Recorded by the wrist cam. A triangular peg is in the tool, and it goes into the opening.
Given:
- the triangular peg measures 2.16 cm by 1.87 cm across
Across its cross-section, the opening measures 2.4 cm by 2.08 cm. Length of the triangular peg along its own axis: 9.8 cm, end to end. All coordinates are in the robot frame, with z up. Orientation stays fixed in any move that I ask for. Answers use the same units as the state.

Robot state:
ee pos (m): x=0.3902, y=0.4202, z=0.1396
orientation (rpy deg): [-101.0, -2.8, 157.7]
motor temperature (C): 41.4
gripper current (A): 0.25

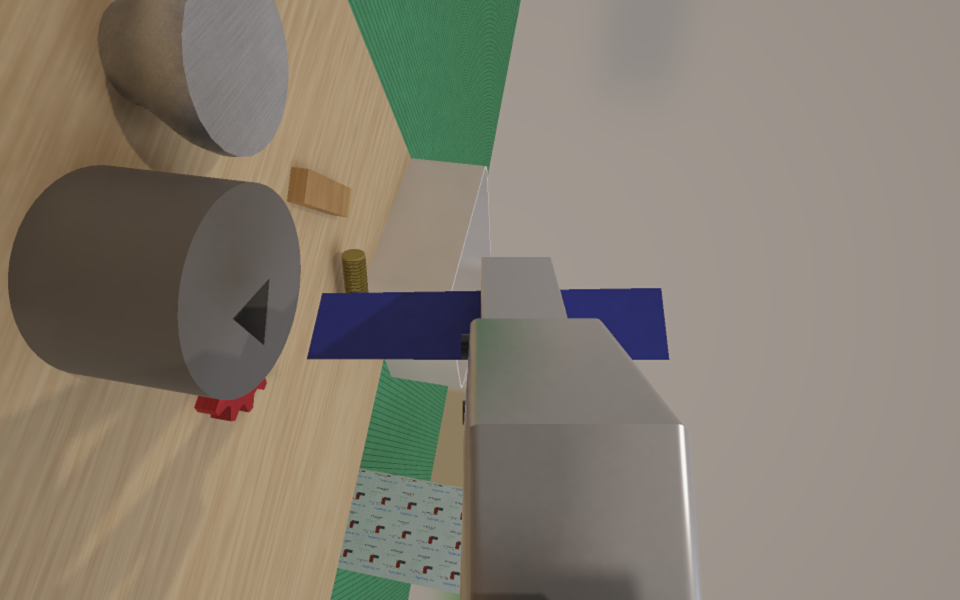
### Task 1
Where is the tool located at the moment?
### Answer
x=0.3902, y=0.4202, z=0.1396
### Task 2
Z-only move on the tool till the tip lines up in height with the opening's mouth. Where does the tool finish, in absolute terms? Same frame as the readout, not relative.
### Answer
x=0.3902, y=0.4202, z=0.1078
